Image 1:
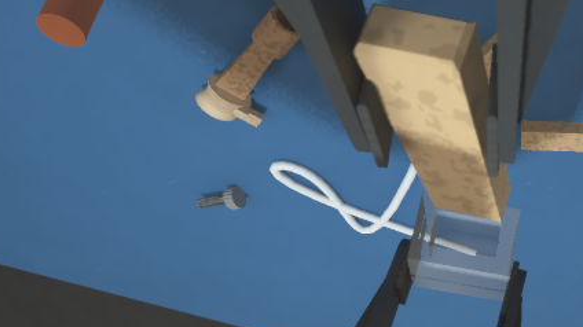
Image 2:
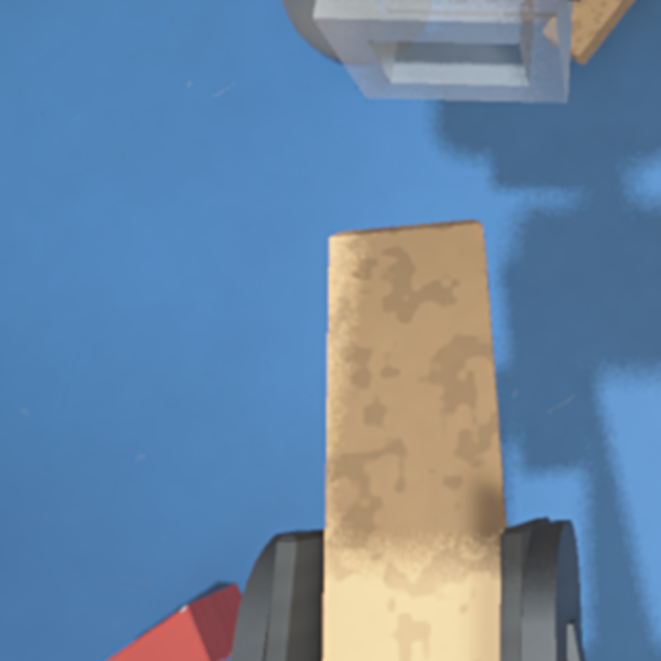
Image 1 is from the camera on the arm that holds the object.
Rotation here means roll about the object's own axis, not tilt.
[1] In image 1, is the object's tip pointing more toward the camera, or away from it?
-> away
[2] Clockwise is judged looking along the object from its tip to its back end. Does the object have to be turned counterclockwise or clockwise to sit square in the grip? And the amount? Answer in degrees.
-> clockwise, 11.7 degrees
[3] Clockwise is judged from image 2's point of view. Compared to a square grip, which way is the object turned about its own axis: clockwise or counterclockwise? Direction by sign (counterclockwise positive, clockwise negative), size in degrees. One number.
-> -11.7
